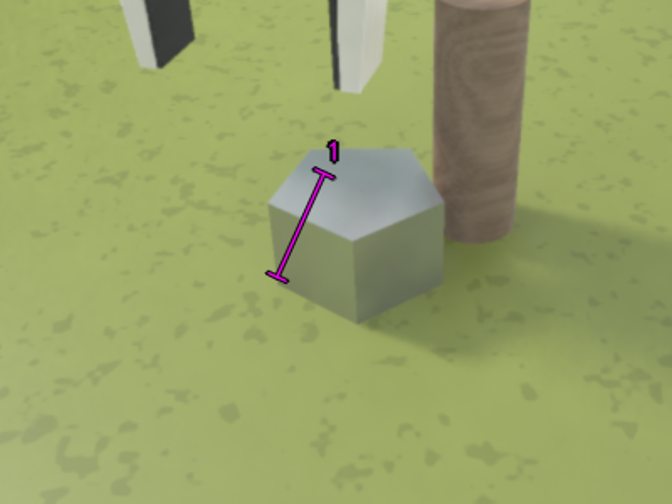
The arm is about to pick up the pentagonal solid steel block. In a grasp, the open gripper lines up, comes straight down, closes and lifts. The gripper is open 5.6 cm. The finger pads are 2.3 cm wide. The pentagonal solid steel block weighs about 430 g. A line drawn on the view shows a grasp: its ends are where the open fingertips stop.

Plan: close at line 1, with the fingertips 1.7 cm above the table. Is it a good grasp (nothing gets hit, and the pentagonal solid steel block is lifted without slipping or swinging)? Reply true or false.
true
